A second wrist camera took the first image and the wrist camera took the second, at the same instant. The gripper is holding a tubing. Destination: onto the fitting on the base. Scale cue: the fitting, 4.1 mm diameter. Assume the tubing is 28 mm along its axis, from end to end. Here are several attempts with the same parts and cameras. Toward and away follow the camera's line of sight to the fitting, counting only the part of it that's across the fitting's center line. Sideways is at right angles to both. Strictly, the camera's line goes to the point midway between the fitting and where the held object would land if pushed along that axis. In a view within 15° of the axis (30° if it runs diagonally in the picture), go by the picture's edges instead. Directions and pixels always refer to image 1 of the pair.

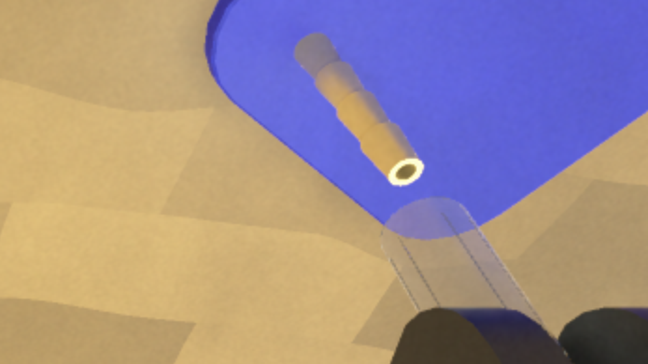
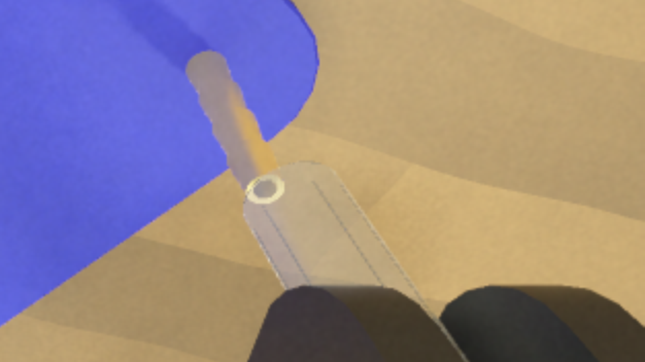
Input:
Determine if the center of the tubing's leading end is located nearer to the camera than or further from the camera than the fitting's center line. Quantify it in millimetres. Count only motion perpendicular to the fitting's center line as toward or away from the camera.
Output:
further, 2 mm
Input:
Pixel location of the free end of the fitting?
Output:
(405, 172)
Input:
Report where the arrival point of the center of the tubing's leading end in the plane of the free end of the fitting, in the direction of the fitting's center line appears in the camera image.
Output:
(397, 194)

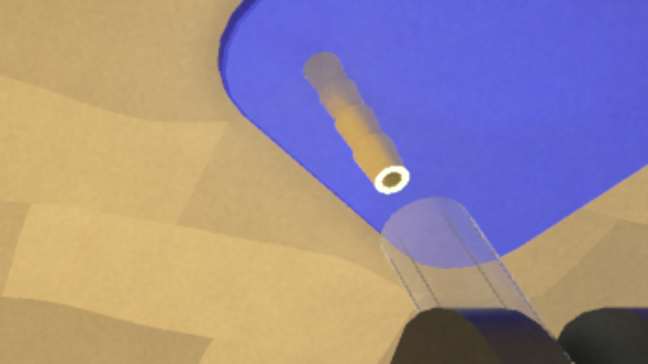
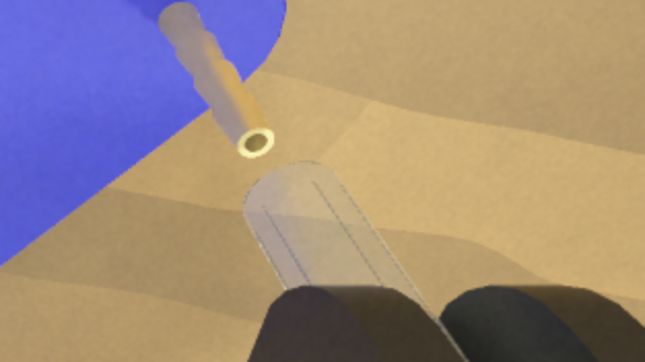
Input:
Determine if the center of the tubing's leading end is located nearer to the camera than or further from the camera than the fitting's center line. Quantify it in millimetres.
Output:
0 mm
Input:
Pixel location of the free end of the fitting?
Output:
(392, 179)
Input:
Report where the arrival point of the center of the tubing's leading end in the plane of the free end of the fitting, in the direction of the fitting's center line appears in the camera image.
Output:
(392, 179)

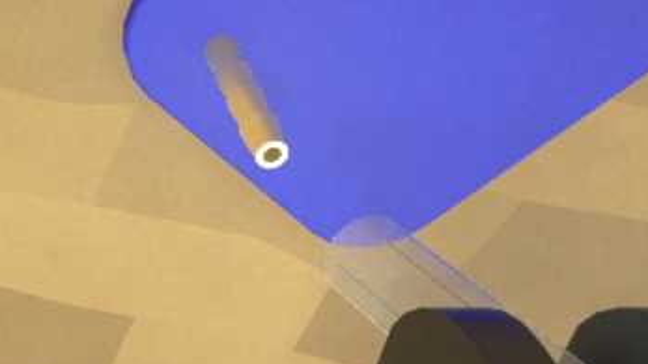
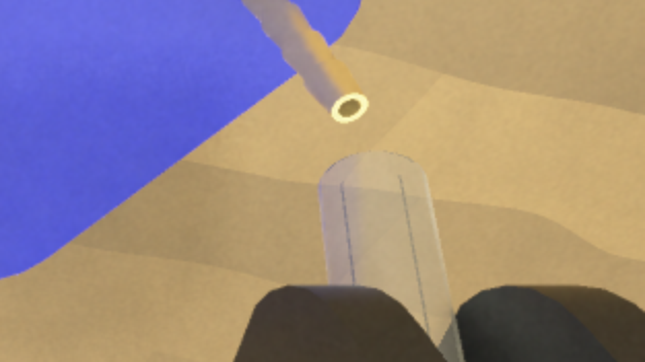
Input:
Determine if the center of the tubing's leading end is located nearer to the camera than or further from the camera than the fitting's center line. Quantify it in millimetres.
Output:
further, 4 mm
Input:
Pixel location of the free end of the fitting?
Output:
(272, 154)
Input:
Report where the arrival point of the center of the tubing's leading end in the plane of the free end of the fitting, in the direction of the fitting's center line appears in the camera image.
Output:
(313, 166)

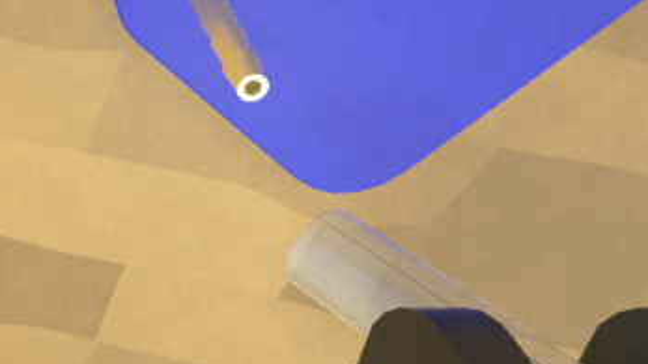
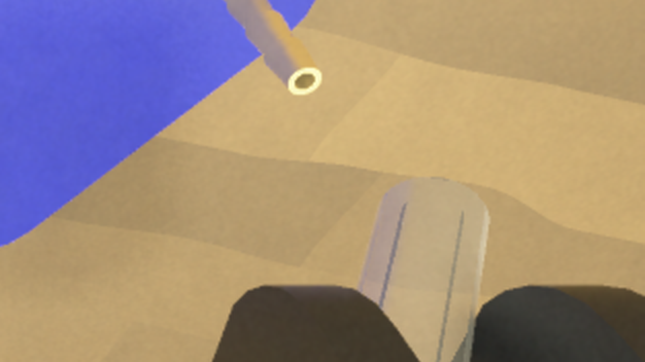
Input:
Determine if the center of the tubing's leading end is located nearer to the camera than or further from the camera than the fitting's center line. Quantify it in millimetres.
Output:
further, 2 mm
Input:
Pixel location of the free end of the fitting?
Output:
(252, 87)
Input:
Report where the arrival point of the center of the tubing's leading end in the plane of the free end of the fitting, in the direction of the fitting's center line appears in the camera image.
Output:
(247, 105)
